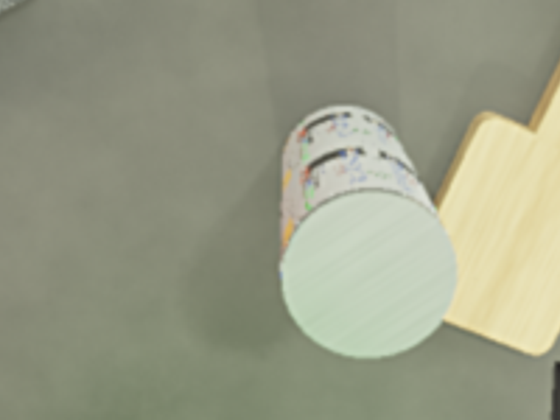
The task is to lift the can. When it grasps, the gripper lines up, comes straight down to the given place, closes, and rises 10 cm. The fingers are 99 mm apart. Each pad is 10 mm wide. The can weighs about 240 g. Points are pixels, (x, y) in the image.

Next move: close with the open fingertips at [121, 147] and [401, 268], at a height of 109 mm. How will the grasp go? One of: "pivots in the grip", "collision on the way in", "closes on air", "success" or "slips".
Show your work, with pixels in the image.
Way in: a finger hits the can at [419, 285].
Answer: collision on the way in
